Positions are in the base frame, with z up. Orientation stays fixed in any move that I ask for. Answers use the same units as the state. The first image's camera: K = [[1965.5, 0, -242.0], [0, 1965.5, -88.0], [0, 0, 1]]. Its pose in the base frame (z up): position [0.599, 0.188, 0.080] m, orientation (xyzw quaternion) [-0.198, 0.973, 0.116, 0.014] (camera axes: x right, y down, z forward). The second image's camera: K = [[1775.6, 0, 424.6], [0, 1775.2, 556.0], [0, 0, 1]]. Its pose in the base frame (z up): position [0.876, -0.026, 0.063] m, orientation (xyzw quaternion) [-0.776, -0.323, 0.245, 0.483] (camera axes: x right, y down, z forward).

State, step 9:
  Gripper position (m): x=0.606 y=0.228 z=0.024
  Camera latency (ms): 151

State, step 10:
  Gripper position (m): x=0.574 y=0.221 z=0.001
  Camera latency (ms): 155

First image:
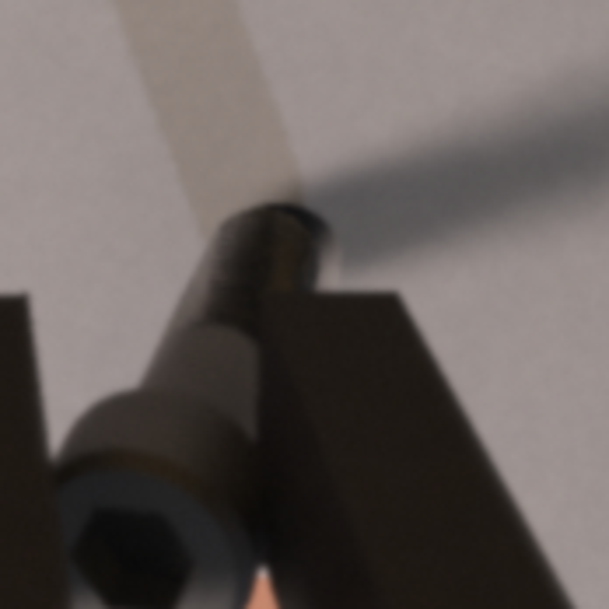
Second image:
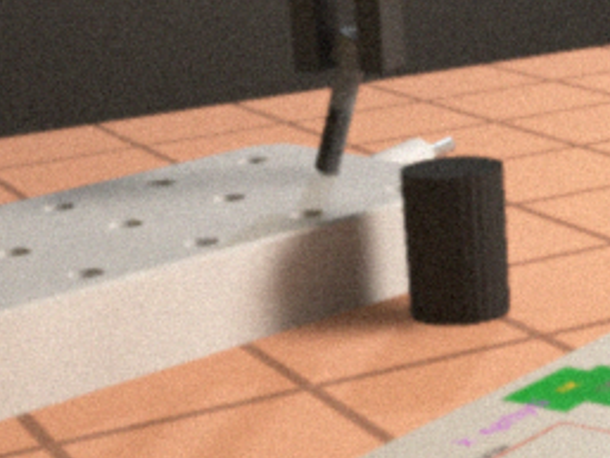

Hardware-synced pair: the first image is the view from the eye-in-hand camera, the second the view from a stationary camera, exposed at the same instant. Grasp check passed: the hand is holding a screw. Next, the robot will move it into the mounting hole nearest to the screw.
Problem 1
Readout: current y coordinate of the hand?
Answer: 0.221 m
